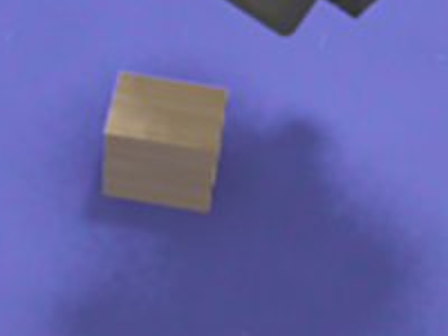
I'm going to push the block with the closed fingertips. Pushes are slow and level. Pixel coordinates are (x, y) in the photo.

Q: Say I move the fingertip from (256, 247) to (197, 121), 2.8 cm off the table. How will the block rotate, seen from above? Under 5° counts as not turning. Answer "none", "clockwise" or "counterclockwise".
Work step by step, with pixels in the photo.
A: In the photo, it goes mostly up.
The center of mass is at (164, 142). Projected to the push's height, it's at (164, 133).
The push's line passes right of the center of mass.
Pushing up, right of the center of mass, turns it counterclockwise.
Answer: counterclockwise
